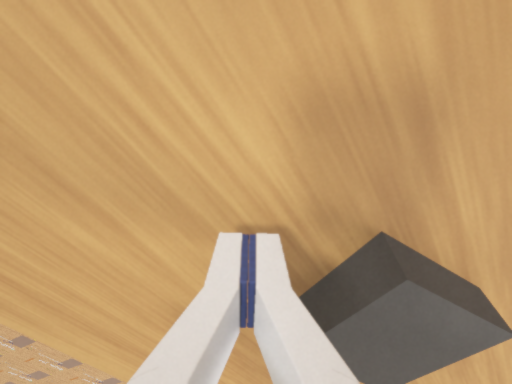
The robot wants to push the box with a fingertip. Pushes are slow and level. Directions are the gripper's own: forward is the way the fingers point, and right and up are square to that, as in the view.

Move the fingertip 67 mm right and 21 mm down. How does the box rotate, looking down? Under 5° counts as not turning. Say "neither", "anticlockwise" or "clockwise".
clockwise
